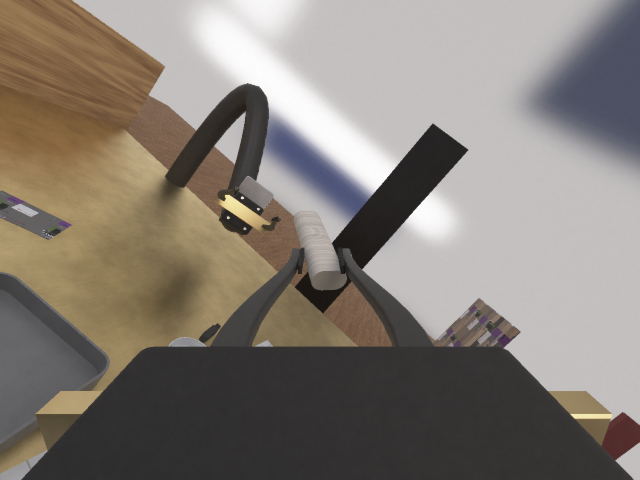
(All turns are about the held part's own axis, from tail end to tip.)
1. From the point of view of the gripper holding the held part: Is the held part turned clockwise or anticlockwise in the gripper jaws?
Clockwise
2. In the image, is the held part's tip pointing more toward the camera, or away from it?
Away
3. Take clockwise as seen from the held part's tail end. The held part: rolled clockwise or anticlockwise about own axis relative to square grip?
Clockwise
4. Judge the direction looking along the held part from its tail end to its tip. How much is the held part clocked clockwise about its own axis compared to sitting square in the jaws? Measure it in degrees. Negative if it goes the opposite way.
9
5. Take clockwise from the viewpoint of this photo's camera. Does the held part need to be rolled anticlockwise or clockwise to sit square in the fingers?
Anticlockwise
